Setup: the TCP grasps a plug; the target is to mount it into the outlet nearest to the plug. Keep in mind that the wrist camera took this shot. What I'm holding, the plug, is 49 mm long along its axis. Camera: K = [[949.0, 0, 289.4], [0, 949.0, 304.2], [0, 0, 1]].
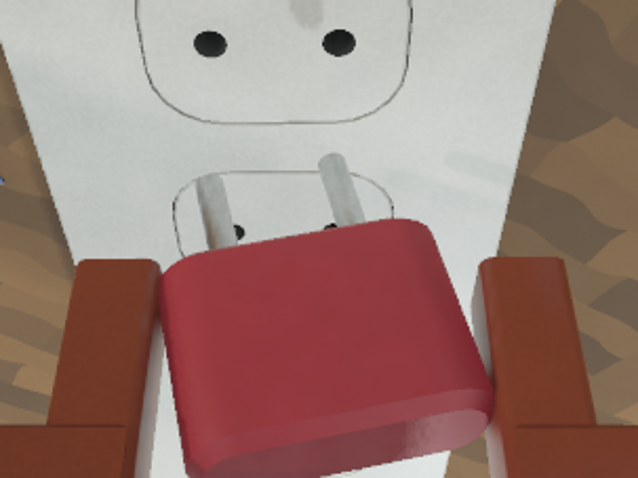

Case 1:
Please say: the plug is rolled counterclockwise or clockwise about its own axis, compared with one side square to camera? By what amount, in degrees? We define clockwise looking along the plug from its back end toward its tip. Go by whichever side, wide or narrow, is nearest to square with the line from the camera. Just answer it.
8.3° clockwise
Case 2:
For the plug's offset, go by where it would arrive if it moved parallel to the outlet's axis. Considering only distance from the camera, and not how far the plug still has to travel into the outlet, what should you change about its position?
Move it closer to the camera
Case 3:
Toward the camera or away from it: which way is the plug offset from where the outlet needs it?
Away
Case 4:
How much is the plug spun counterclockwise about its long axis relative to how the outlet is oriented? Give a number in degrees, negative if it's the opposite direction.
0.0
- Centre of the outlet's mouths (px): (274, 43)
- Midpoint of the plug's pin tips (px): (270, 171)
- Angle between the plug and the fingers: 12.9°
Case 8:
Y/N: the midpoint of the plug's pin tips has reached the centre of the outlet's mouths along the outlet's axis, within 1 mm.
No
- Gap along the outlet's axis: 11.7 mm
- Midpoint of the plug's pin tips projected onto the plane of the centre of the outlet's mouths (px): (272, 118)
